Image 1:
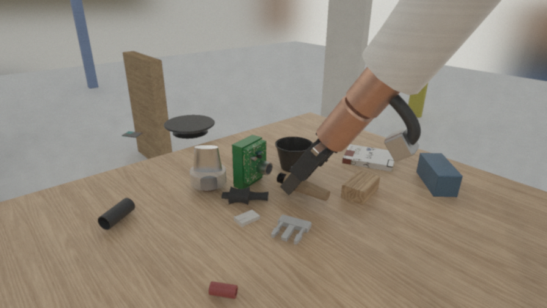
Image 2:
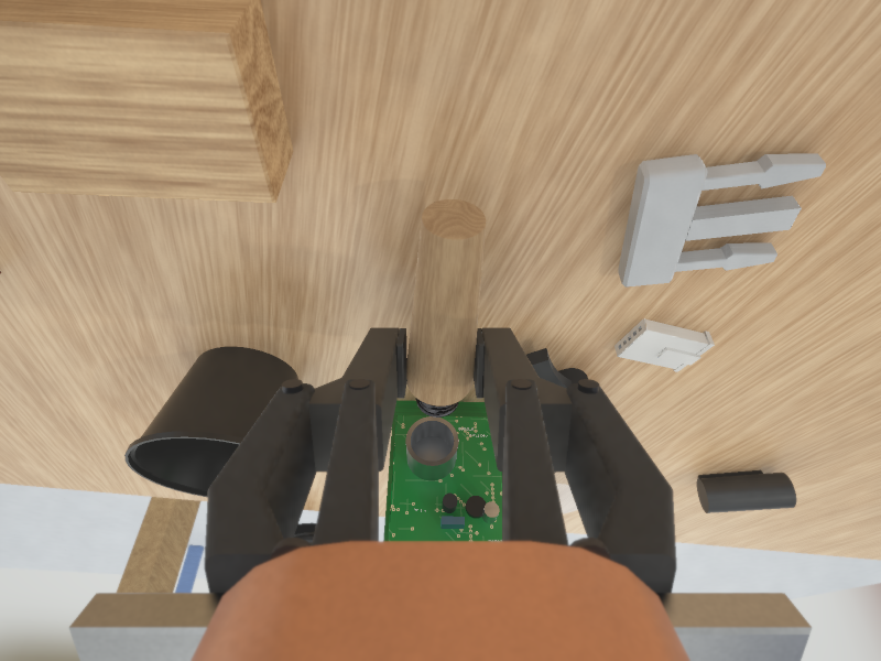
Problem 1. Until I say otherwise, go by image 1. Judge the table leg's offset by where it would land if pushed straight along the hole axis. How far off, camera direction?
2.7 mm too far from the camera.
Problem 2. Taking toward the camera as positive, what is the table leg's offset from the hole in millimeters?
-2.7 mm
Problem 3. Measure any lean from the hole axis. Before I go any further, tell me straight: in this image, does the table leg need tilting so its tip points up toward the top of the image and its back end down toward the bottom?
No
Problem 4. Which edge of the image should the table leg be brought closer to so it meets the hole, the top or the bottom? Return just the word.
top
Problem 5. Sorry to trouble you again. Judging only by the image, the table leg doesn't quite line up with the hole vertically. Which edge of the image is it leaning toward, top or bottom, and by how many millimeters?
Bottom, 6.6 mm
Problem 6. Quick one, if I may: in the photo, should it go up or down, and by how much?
Up, 6.6 mm
